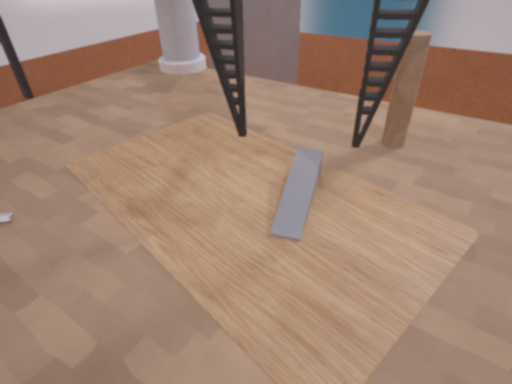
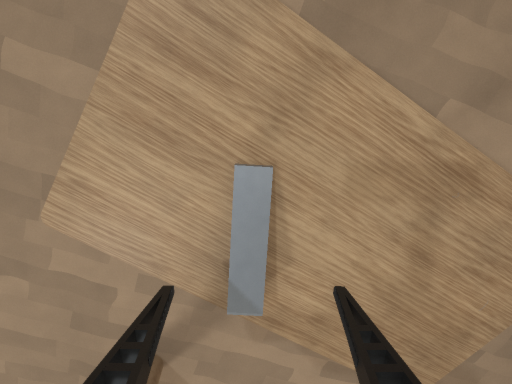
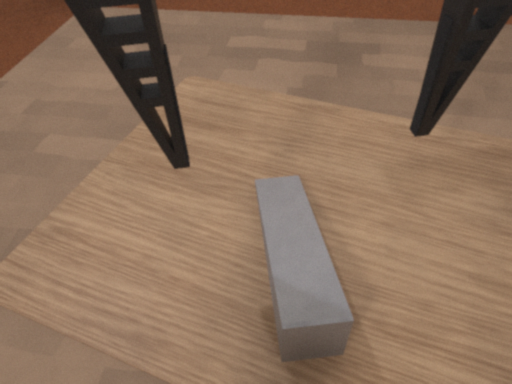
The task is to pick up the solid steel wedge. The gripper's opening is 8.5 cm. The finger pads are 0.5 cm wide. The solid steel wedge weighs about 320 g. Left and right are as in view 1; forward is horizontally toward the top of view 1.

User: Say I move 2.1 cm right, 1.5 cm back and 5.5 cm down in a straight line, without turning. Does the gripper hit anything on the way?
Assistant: No.
